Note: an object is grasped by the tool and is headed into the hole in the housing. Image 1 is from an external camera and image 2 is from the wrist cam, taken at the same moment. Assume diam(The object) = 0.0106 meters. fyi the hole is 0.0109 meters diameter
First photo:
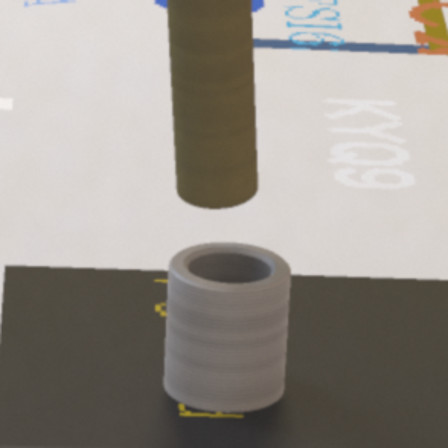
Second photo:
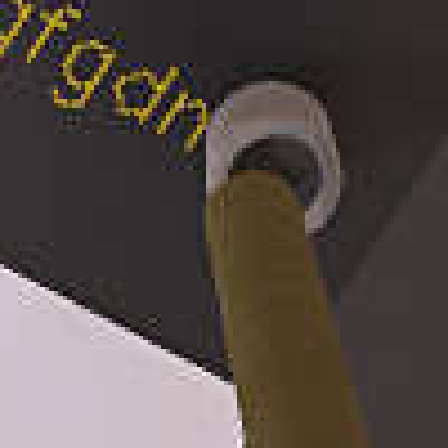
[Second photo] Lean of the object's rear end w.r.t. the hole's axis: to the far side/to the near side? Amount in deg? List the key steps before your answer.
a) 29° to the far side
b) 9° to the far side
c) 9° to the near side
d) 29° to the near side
Tip at (251, 213)
30 mm back along its center line: (285, 354)
If it were straight, that would be at (261, 313)
The difference has a component of 46.5 px to the far side
At about 9.75 px/mm, that's 46.5 / 9.75 = 4.8 mm
Its rear end leans asin(4.8 / 30) = 9° that way, so its tip points to the near side
Answer: b
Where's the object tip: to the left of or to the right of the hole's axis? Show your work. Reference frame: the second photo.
Tip at (251, 213), hole at (275, 182)
Gap along the axis ≈ 9.7 mm
Pushed straight in, it lands at (249, 187)
Its miss has a component of 26.3 px left
Scale that way ≈ 8.58 px/mm
Offset = 26.3 / 8.58 = 3.1 mm
Answer: left
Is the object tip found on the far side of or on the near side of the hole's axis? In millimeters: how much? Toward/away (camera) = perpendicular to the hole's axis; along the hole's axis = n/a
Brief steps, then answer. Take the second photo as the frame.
The second photo: tip at (251, 213), hole at (275, 182)
The first photo: tip at (217, 188), hole at (230, 264)
Let g be the gap along the axis, d the offset away from the second photo's camera, and s the offset to the right in the second photo
s ≈ -3.1 mm
In the second photo it looks 3.0 mm out along the axis: 0.3 g + 0.95 d + 0.02 s = 3.0
In the first photo it looks 9.8 mm out along the axis: 0.92 g - 0.26 d - 0.29 s = 9.8
Solving: g = 9.7 mm, d = 0.2 mm
Answer: 0.2 mm to the far side
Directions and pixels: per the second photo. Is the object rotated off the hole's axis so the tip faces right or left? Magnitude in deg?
3° left
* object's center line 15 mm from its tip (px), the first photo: (212, 85)
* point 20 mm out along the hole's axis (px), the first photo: (237, 119)
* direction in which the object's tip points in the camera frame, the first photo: [0.01, 0.80, 0.60]
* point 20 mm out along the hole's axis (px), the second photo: (283, 238)
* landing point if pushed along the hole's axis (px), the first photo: (214, 257)
